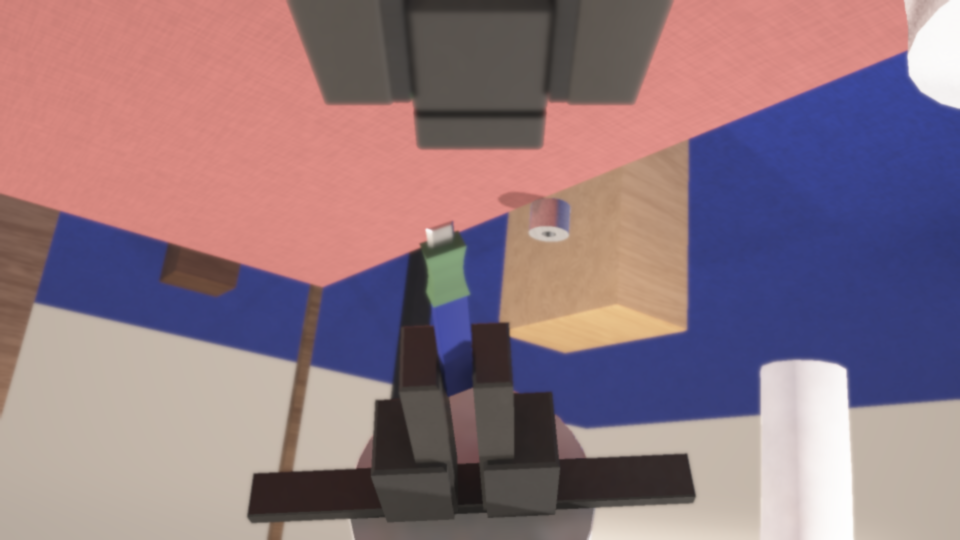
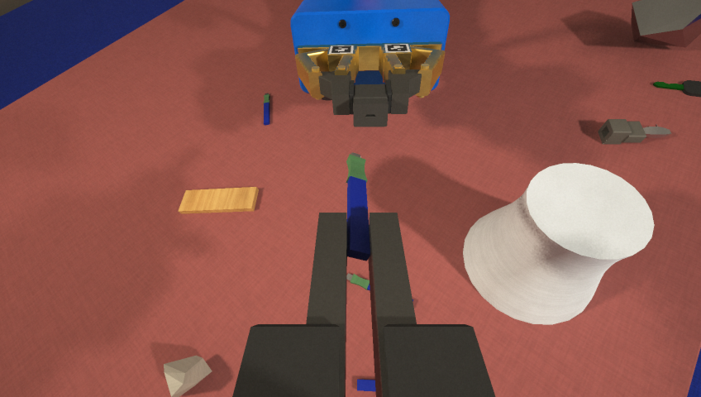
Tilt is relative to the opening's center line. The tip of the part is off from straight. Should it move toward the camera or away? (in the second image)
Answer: toward

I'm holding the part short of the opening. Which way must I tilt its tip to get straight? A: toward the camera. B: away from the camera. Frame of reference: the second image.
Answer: A

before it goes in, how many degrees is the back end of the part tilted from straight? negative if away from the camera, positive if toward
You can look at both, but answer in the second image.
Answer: +4°

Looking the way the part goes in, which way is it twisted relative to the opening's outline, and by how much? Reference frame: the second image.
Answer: Clockwise, 22°

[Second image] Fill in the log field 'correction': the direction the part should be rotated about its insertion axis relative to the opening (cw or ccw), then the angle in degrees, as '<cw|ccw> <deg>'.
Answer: ccw 22

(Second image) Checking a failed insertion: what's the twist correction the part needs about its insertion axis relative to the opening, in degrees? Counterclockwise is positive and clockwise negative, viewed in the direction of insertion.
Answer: 22°

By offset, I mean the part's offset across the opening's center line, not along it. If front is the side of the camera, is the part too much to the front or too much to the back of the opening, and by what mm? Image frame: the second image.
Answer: Too much to the back, 2.5 mm.

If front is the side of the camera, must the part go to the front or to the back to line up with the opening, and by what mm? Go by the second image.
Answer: To the front, 2.5 mm.

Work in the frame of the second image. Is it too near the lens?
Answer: No

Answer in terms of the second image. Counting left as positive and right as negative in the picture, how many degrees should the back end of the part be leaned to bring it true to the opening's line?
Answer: 2°

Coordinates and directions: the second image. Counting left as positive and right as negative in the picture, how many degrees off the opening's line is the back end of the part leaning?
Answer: -2°

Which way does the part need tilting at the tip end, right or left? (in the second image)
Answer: Right

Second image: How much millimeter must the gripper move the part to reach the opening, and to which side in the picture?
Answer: 6.7 mm to the right

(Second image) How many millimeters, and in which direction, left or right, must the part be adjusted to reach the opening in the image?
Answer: 6.7 mm, right

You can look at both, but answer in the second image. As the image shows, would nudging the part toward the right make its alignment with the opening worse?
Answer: No
